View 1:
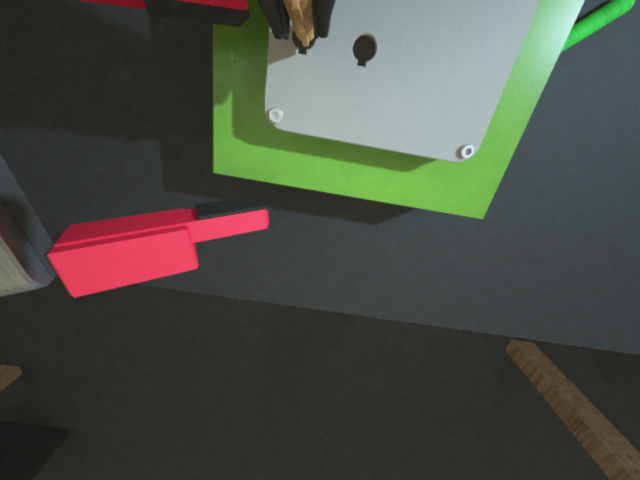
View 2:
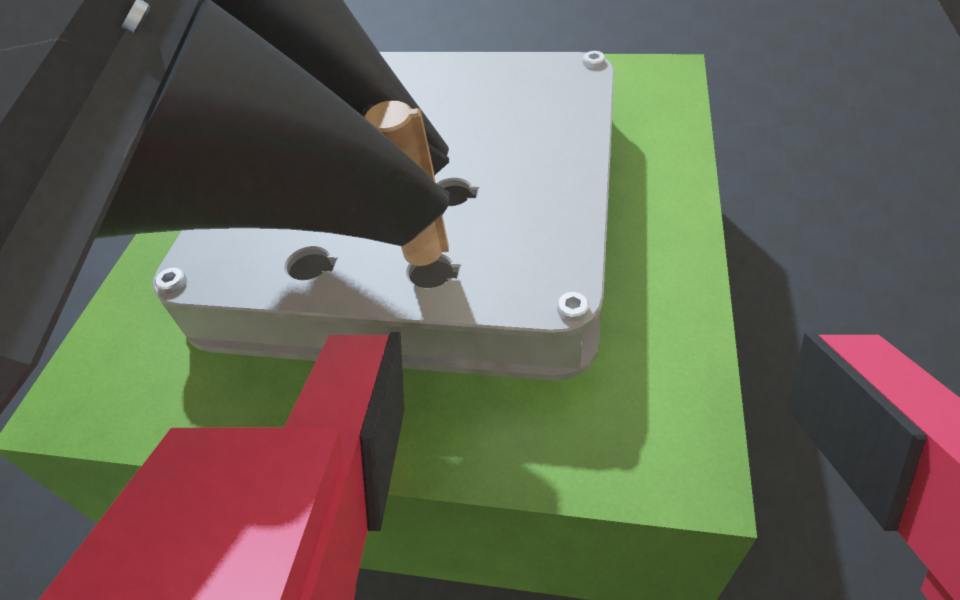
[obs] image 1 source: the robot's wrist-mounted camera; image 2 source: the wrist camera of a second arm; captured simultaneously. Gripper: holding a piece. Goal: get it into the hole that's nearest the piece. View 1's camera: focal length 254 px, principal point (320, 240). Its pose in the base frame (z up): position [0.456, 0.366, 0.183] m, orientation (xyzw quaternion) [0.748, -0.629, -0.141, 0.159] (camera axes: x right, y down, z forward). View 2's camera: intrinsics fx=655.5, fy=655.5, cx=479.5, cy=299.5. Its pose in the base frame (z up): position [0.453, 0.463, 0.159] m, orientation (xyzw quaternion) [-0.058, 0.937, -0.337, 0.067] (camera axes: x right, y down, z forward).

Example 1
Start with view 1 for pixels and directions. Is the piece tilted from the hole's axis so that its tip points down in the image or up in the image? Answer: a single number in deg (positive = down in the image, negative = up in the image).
1
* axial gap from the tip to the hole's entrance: 4.0 mm
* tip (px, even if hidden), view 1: (305, 29)
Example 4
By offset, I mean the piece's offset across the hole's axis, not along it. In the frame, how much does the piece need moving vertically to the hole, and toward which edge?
0.8 mm, toward the bottom edge
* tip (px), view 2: (423, 252)
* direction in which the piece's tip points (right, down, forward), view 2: [0.10, 0.61, 0.78]
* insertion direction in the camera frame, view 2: [0.09, 0.64, 0.76]
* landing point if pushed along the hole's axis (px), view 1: (306, 32)
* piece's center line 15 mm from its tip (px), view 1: (301, 11)
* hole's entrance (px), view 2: (430, 269)
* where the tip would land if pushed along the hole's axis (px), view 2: (426, 266)
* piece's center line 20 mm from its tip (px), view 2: (403, 174)
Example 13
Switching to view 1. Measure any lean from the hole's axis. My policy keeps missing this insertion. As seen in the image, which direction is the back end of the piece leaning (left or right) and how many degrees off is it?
Left, 2 degrees
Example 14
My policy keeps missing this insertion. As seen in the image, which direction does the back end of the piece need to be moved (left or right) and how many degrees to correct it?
Right, 2 degrees
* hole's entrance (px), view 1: (303, 35)
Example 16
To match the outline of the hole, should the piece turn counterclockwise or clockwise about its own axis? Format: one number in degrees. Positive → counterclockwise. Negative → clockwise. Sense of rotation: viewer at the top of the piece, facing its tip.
-11
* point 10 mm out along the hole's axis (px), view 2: (422, 234)
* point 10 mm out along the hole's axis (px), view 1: (301, 26)
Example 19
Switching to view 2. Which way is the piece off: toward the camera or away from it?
Away from the camera, 1.3 mm.
